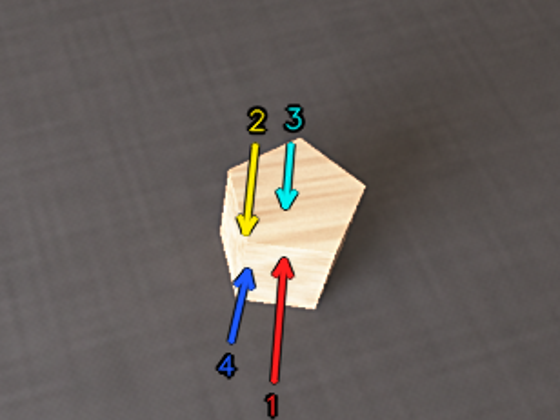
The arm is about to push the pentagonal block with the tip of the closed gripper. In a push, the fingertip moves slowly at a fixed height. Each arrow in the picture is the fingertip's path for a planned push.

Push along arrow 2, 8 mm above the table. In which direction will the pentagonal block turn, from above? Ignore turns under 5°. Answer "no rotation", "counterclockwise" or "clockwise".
counterclockwise
